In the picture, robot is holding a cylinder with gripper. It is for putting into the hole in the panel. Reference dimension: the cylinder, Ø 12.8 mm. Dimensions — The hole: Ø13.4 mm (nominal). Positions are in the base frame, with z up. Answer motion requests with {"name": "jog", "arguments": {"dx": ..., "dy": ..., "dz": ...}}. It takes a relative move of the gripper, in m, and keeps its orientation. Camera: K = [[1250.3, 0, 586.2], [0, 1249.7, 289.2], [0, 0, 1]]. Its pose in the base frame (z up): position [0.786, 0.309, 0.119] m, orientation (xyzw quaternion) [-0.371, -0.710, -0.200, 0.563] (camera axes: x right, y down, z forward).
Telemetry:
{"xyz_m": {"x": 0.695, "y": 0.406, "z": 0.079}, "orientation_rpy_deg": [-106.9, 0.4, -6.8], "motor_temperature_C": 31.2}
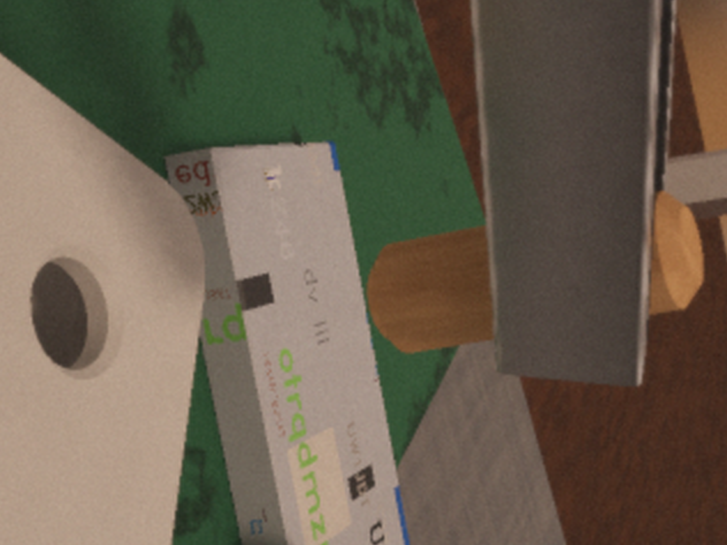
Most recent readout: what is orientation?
[-106.9, 0.4, -6.8]
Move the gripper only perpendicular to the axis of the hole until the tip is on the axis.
{"name": "jog", "arguments": {"dx": 0.003, "dy": -0.009, "dz": 0.000}}
